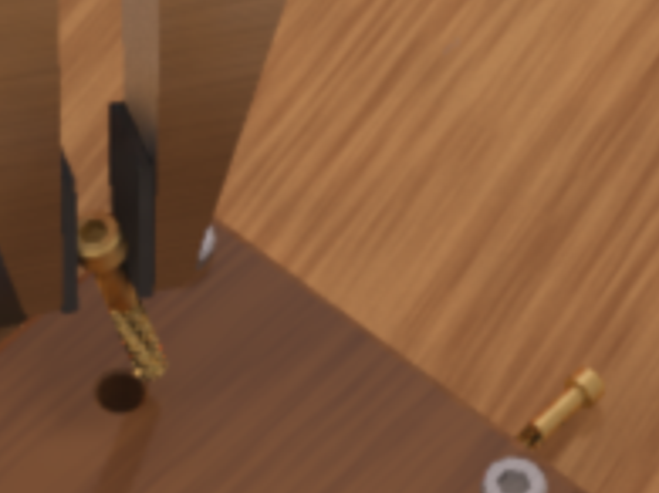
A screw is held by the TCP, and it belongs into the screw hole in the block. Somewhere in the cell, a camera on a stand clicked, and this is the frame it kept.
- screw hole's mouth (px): (120, 390)
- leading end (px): (151, 366)
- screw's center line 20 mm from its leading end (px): (99, 245)
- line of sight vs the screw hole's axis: 33°
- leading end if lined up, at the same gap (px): (119, 377)
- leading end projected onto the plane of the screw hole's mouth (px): (151, 380)
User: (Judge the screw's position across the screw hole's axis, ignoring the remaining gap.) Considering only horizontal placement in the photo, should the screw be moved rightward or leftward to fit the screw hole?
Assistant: It should be moved leftward.
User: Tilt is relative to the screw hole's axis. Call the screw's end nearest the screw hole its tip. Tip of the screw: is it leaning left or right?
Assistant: Right.
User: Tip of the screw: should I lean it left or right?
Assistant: Left.
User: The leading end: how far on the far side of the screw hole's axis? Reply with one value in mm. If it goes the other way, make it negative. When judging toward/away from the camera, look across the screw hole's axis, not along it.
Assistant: 1
